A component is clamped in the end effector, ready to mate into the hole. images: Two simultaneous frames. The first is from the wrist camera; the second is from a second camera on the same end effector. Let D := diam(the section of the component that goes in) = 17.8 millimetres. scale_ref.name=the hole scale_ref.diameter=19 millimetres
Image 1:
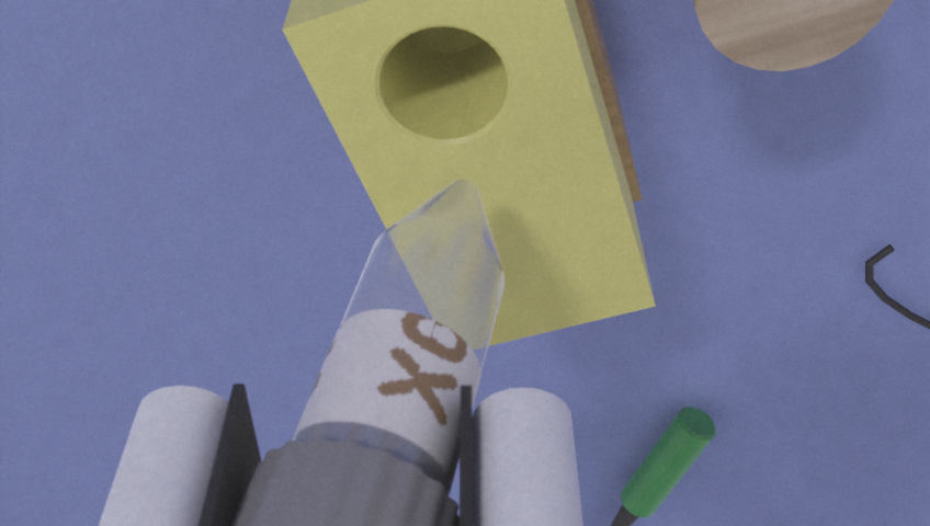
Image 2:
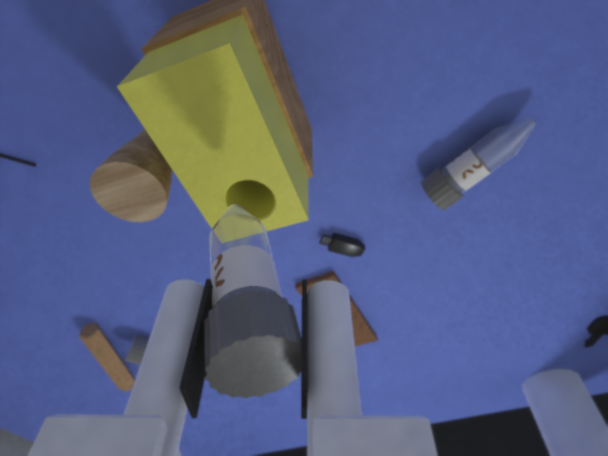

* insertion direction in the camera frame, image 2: [0.00, -0.66, 0.75]
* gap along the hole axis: 14.9 mm
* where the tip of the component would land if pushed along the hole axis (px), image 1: (464, 133)
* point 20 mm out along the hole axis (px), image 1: (440, 167)
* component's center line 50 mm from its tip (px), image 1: (359, 500)
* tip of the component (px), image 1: (464, 191)
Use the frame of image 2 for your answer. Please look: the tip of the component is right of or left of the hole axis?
left
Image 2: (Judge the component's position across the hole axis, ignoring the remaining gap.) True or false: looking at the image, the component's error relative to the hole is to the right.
False
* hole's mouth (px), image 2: (250, 201)
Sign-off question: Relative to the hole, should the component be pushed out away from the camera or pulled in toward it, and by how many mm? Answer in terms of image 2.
Out away from the camera, 6.9 mm
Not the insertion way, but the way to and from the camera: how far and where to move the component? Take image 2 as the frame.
6.9 mm farther from the camera
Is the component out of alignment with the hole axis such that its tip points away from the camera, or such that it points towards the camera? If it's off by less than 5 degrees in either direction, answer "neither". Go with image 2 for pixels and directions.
away
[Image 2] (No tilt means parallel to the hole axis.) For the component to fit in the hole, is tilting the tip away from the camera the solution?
No
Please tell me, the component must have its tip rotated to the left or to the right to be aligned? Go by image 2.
To the right.
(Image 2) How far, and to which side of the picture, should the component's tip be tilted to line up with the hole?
11° to the right
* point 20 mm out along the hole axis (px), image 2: (244, 236)
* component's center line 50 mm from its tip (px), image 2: (250, 322)
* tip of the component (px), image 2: (234, 209)
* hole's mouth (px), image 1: (443, 87)
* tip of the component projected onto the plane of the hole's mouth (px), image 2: (239, 184)
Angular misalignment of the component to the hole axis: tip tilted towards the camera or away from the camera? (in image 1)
towards
